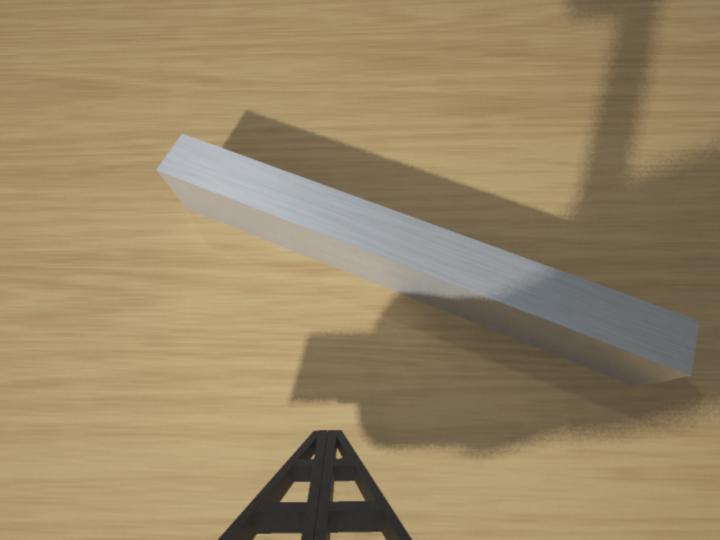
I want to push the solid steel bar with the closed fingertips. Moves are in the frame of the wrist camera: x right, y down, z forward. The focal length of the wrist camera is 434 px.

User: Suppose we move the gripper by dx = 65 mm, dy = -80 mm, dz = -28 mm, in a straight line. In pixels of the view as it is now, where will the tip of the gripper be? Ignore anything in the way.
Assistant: (567, 174)

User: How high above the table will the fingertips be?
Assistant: 68 mm

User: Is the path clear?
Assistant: Yes.
